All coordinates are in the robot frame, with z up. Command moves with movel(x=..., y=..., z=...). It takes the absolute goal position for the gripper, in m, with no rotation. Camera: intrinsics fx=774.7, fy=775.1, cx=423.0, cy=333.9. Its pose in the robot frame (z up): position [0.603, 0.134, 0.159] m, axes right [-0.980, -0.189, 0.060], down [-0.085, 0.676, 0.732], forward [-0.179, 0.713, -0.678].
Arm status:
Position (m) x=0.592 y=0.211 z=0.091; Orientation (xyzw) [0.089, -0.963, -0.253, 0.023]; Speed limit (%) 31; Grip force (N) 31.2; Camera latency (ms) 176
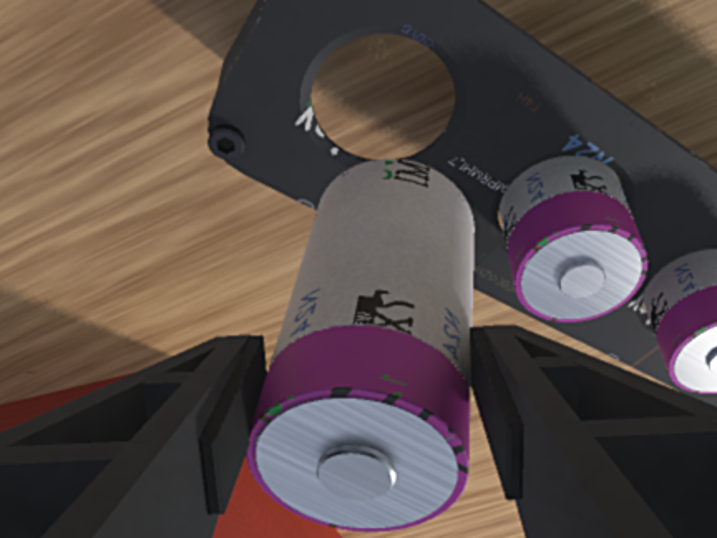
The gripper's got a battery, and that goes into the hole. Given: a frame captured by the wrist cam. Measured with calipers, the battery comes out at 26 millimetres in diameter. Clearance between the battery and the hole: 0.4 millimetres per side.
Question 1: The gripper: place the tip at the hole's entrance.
movel(x=0.594, y=0.206, z=0.061)
